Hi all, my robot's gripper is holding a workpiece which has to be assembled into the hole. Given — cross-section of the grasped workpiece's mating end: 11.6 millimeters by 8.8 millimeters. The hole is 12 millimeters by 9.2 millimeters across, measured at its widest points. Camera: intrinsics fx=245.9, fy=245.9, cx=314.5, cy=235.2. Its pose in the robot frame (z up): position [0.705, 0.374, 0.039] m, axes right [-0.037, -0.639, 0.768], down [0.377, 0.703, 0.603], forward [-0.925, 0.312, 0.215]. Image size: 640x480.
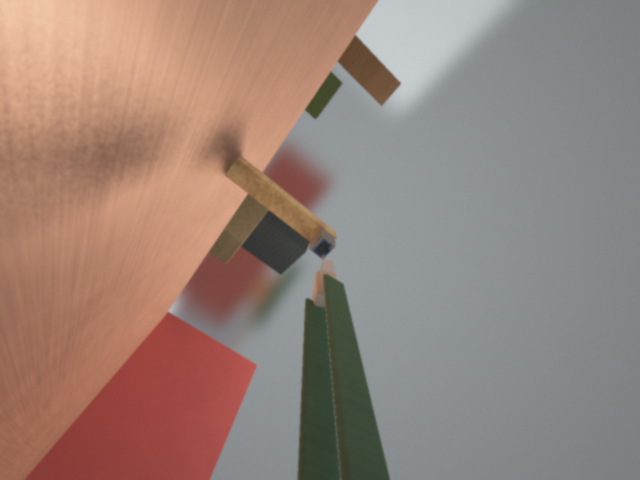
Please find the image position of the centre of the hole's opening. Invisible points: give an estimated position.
[322, 248]

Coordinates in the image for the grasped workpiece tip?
[326, 267]

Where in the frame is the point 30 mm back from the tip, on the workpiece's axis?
[324, 297]

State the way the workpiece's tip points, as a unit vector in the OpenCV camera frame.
[0.08, -0.43, 0.90]

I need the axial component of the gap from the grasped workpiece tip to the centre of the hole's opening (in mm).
24 mm

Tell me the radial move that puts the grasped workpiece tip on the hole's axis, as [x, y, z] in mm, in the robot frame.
[0.0, -0.1, -4.1]

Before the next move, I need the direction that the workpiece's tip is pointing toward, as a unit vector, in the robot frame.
[-1.00, -0.07, 0.00]

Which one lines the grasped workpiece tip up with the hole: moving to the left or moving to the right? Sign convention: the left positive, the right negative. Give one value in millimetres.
3

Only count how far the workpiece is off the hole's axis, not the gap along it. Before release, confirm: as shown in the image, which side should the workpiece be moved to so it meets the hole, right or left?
Left

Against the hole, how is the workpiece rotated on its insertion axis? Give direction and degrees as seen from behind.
Anticlockwise 32°

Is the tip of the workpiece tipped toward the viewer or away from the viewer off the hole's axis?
toward

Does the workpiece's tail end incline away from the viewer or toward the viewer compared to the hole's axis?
away

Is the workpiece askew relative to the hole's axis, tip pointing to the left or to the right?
right

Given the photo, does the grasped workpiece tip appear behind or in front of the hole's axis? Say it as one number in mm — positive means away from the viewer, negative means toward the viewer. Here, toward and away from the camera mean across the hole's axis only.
3

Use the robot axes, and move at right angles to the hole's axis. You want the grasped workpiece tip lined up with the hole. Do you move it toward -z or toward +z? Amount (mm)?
-z, 4 mm
